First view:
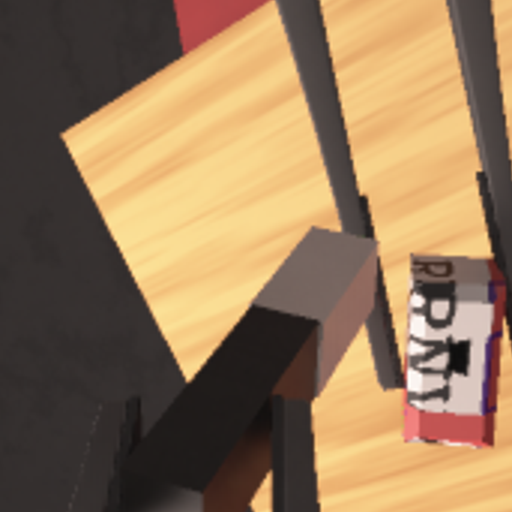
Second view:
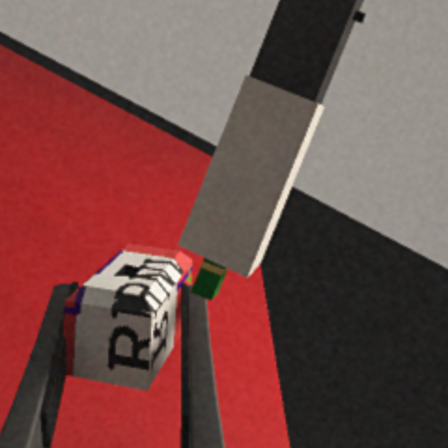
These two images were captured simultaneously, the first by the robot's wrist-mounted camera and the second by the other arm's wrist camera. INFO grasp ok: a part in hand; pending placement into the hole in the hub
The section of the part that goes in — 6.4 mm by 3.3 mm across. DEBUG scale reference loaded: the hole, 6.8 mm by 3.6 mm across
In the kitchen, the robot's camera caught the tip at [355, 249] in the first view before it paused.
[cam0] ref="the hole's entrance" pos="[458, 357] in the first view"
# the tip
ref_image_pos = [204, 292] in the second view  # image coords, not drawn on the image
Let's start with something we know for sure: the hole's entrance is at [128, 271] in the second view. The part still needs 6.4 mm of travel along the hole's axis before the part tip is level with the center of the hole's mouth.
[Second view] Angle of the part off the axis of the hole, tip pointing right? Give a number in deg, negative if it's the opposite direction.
-18

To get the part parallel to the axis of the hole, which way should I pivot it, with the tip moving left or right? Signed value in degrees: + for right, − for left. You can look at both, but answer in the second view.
18

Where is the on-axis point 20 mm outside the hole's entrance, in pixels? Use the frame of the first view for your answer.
[467, 413]

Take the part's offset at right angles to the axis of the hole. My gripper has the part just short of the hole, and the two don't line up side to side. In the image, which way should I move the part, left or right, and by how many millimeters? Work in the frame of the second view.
Left, 13.1 mm

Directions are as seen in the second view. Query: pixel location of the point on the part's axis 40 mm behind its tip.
[303, 50]

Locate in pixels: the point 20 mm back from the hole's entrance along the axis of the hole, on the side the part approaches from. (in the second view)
[135, 167]

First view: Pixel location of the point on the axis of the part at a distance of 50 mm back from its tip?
[236, 418]

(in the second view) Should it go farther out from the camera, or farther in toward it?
Farther out from the camera, 25.0 mm.

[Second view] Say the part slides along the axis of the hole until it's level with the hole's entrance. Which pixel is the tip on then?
[201, 332]

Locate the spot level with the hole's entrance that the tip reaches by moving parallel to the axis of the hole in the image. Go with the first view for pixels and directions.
[355, 236]

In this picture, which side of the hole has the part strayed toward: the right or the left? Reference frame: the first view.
It has strayed toward the left.

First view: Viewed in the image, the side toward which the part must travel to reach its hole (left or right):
Right
